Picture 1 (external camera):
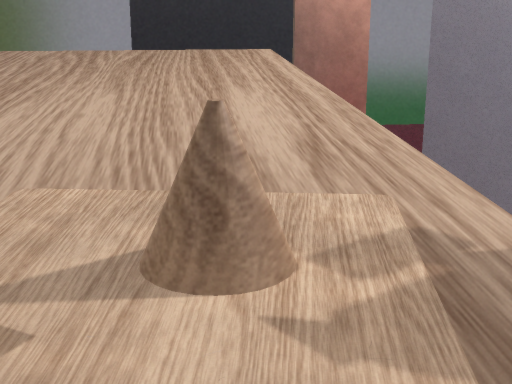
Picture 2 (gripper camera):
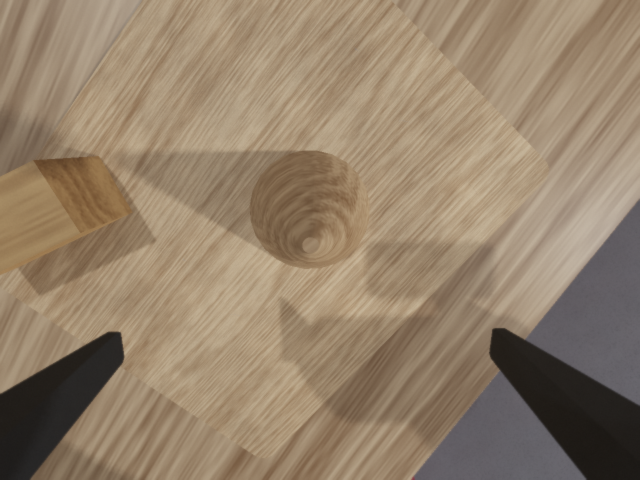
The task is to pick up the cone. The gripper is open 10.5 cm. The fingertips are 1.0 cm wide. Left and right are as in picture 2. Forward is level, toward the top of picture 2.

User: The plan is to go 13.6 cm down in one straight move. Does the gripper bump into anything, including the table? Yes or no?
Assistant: Yes
